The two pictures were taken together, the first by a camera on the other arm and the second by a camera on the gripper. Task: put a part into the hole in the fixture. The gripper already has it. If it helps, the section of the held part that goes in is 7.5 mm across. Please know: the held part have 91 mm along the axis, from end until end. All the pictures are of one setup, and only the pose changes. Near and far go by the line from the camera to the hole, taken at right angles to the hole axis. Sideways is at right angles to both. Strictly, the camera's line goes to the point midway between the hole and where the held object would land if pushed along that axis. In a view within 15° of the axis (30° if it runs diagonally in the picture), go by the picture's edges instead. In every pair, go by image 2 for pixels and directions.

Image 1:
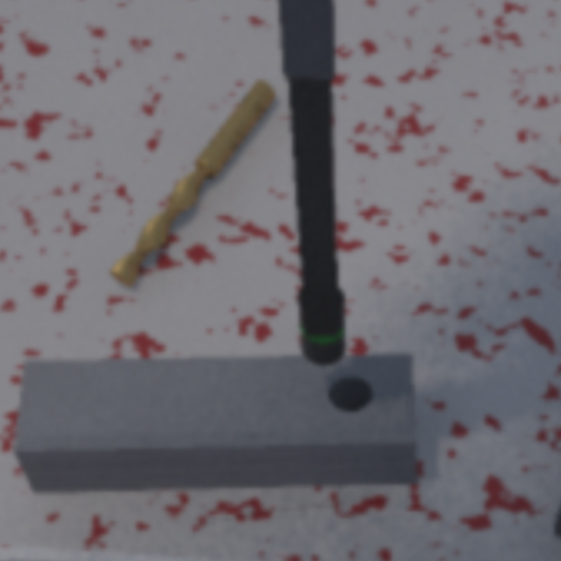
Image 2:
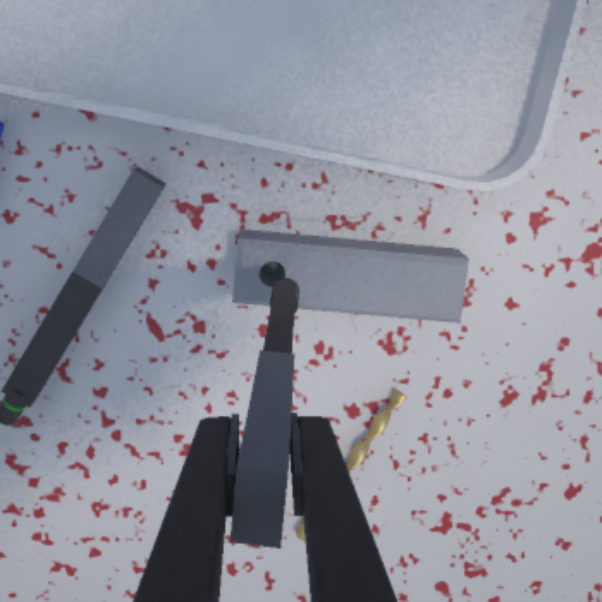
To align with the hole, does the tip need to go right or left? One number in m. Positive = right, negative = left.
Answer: -0.004
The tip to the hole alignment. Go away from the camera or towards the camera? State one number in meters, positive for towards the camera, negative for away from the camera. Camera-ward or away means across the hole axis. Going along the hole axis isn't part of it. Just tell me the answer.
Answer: 0.002
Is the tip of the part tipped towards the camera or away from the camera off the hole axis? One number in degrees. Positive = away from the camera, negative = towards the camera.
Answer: 2
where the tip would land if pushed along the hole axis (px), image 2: [285, 279]
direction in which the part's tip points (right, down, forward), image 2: [0.06, -0.10, 0.99]

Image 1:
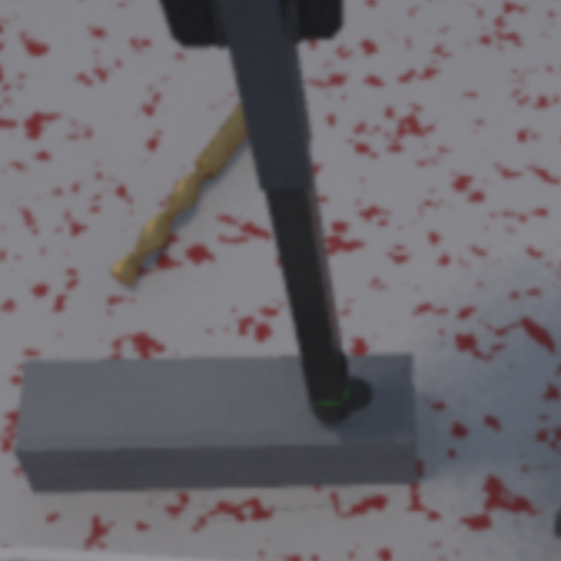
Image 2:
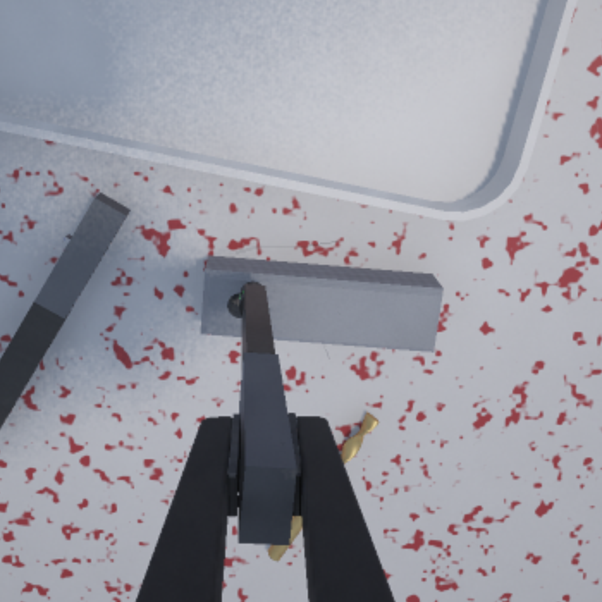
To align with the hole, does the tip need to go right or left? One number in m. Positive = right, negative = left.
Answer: -0.003
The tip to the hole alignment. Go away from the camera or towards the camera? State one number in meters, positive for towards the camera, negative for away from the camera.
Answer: -0.005
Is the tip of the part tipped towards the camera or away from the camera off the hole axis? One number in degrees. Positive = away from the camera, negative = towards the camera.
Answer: 7
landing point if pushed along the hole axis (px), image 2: [252, 290]
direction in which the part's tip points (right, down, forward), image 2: [-0.05, -0.08, 1.00]

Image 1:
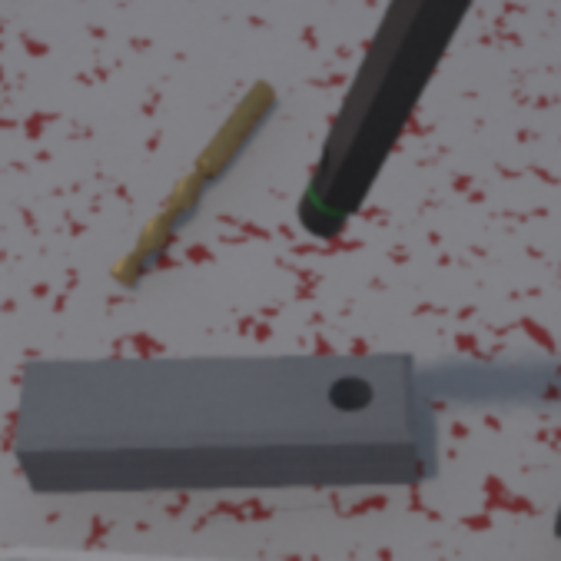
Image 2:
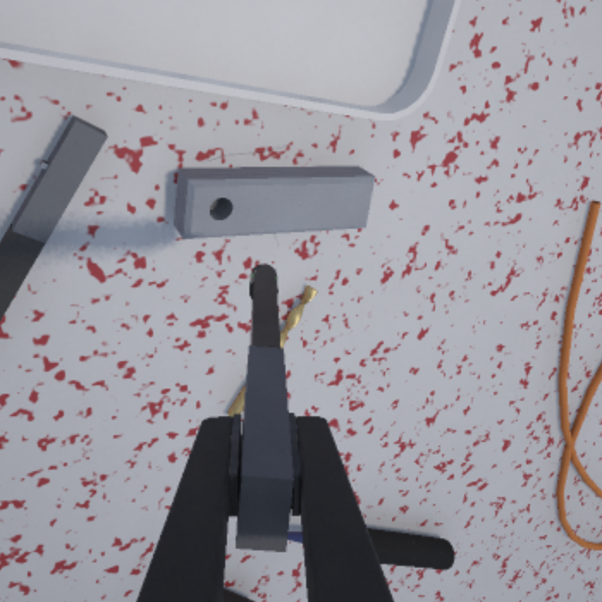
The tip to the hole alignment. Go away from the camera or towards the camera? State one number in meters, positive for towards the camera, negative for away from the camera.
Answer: 0.007
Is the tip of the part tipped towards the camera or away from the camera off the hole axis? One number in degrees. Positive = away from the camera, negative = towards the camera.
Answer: 23
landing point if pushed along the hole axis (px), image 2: [226, 230]
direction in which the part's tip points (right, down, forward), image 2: [-0.01, -0.15, 0.99]
